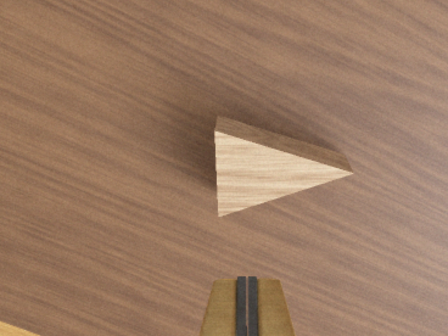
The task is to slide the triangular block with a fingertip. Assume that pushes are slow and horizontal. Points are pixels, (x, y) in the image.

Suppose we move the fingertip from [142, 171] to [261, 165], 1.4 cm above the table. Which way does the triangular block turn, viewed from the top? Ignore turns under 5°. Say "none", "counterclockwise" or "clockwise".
none
